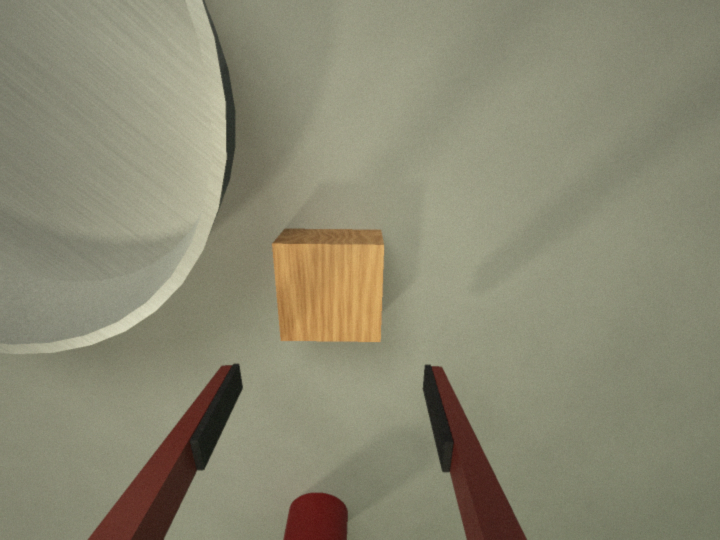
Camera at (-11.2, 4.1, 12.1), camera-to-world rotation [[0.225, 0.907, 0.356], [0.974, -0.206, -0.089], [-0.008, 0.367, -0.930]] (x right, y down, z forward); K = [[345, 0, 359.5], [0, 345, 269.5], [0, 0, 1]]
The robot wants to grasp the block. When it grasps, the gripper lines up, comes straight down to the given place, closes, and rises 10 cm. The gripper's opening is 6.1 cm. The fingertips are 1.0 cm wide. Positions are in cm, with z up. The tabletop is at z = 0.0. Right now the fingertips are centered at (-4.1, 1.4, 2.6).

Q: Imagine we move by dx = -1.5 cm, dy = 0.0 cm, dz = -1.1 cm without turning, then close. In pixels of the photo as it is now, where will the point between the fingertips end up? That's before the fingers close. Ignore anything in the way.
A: (324, 320)

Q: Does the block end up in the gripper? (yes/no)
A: yes
